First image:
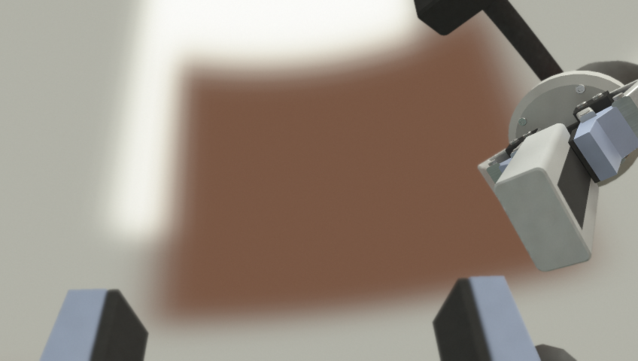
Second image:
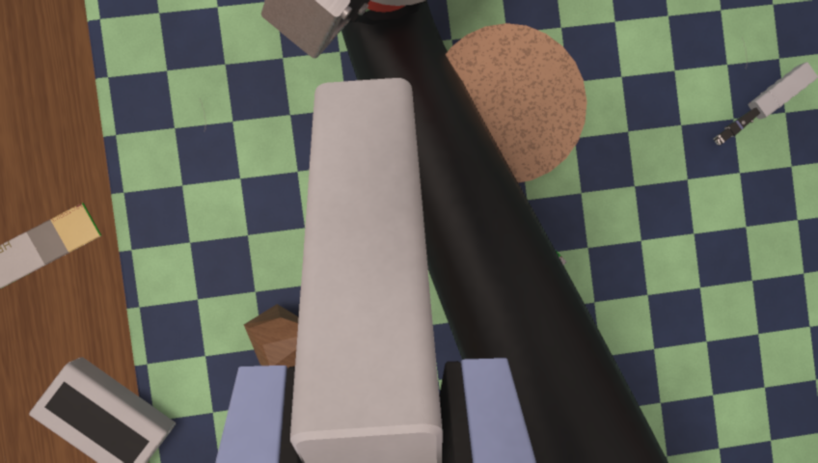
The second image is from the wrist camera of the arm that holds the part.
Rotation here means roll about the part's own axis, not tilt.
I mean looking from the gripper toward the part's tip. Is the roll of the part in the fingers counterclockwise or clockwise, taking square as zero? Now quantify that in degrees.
Counterclockwise, 4 degrees
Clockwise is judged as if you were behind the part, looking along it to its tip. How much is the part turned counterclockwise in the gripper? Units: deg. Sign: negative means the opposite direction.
+4
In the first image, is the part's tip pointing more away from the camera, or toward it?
Toward
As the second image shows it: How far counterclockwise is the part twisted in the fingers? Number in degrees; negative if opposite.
+4
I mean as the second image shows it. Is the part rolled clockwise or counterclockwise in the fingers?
Counterclockwise
